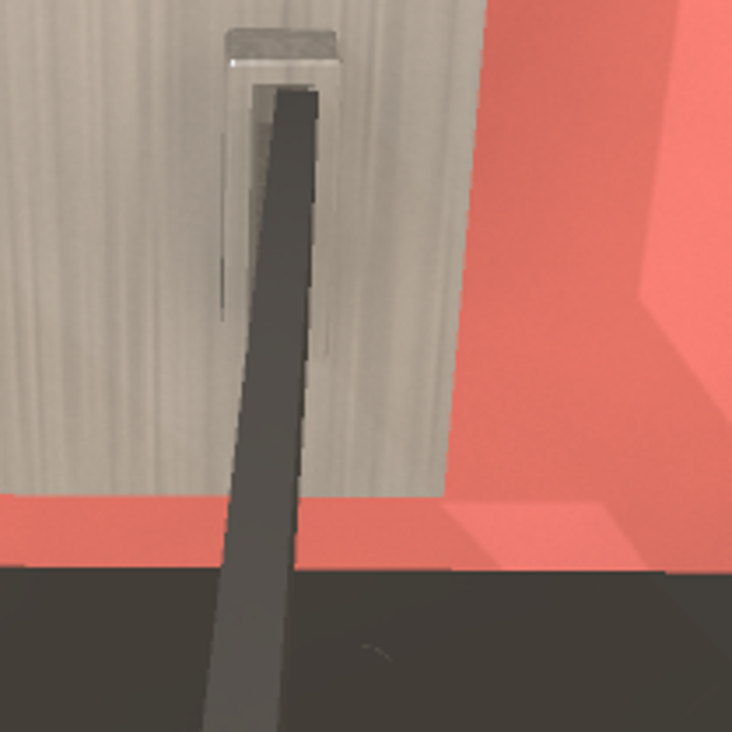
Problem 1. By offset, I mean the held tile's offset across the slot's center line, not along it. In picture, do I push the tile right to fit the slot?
No
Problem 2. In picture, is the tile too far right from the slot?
Yes
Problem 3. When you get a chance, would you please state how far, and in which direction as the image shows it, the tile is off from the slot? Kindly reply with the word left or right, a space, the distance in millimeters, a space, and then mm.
right 1.2 mm
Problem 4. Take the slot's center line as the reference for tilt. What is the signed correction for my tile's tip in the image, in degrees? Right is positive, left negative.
-6°
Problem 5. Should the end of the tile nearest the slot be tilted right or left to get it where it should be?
left
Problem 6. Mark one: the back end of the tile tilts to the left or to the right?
left
